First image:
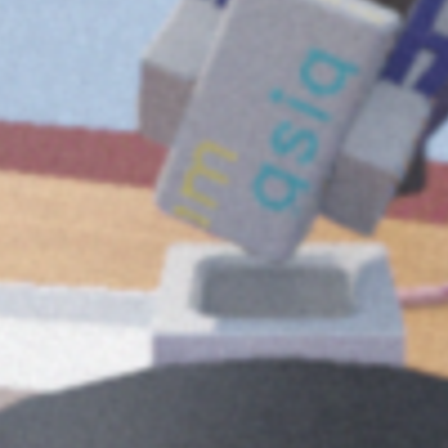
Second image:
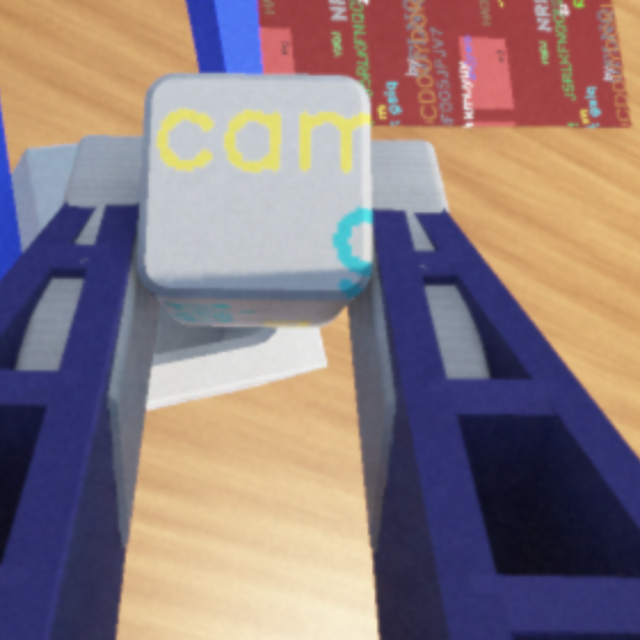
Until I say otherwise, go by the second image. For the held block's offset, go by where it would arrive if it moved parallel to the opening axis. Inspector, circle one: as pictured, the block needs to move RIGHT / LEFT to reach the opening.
Left
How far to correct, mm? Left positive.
6 mm
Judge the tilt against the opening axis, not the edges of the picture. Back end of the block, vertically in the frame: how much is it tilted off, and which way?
5°, down
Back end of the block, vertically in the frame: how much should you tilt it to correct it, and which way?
5°, up
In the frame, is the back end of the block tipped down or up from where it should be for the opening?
down
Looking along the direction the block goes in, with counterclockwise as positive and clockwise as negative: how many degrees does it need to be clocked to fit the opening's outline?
14°
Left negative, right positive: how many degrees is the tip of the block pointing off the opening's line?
21°
